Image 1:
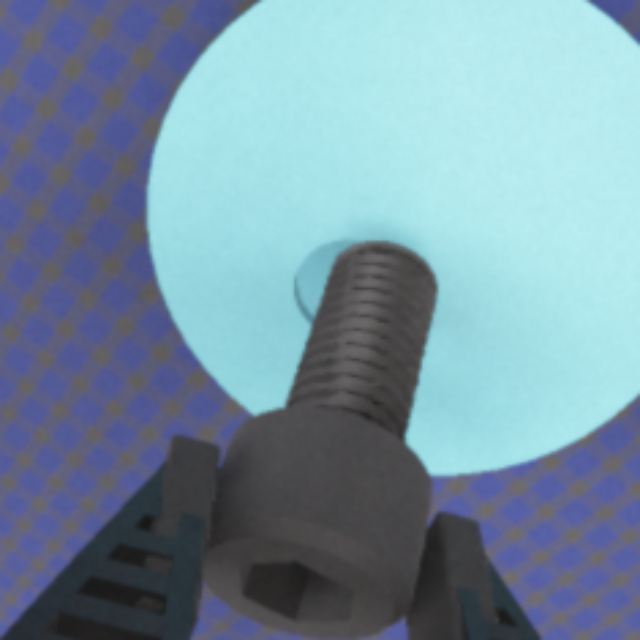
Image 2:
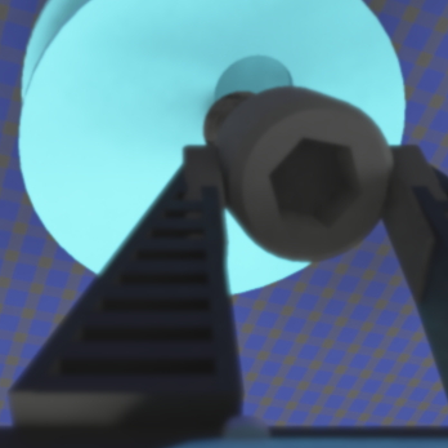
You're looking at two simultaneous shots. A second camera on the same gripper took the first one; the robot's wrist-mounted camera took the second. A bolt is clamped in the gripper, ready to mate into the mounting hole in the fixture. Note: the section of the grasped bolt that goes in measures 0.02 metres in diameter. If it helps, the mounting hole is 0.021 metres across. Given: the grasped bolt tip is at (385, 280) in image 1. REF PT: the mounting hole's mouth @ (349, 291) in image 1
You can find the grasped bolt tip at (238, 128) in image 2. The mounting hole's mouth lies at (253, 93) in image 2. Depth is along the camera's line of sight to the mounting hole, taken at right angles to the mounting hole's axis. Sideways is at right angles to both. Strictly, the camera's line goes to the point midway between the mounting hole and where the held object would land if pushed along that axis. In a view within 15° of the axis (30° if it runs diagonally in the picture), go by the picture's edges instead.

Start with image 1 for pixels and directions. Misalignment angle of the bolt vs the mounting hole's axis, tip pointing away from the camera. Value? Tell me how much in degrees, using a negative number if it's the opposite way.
-18

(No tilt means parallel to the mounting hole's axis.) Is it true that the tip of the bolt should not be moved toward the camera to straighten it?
Yes

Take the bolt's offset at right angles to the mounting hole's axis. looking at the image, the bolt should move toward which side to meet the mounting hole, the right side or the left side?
the left side

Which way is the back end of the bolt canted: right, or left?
It's canted left.

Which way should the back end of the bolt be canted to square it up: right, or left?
It should be canted right.

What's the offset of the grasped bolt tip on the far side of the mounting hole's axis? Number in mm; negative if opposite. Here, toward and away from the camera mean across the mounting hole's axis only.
-6.0

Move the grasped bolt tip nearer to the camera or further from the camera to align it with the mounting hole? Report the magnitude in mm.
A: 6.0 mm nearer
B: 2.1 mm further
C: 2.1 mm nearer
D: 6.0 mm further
D
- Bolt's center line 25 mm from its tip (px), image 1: (356, 381)
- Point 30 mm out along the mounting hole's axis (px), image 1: (330, 370)
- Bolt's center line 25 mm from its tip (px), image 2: (262, 145)
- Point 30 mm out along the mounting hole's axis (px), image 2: (283, 149)
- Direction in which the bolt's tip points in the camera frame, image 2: [-0.13, -0.24, 0.96]
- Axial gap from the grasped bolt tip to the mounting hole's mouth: 5.4 mm
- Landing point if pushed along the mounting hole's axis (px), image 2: (234, 119)
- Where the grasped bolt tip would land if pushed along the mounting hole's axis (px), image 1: (387, 269)

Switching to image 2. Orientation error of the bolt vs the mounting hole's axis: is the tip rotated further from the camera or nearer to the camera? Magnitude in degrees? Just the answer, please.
17° further

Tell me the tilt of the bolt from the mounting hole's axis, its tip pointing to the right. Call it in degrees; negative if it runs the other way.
-8

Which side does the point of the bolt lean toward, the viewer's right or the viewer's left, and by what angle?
The viewer's left, 8°
